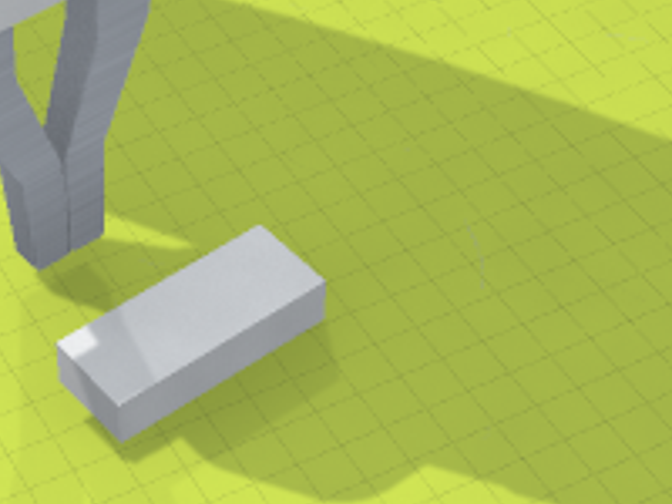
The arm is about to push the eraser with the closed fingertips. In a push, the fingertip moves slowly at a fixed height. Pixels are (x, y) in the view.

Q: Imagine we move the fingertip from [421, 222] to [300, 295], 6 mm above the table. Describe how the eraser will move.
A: It slides along with almost no turn.
